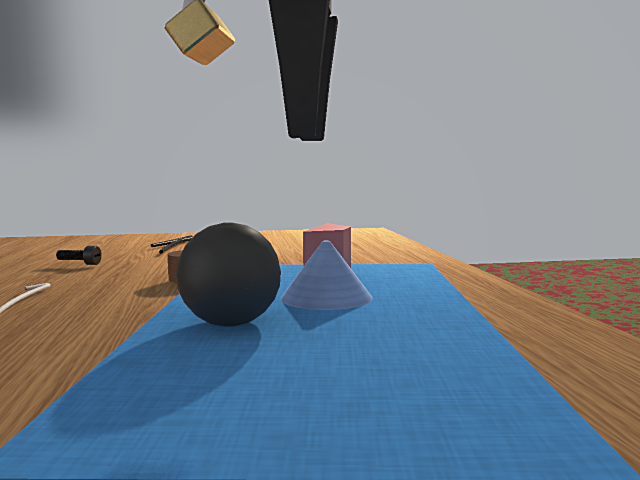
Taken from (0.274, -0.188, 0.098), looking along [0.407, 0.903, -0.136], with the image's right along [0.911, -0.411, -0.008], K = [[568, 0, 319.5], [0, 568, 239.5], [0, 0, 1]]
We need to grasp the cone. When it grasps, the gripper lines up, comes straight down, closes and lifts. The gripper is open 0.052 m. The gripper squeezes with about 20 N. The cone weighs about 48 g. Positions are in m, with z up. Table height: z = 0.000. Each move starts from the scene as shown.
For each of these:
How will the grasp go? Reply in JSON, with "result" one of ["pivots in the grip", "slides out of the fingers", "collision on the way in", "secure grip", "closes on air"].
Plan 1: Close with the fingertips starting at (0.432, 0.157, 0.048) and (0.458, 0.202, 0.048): {"result": "closes on air"}
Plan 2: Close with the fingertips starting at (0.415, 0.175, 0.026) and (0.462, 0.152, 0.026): {"result": "slides out of the fingers"}
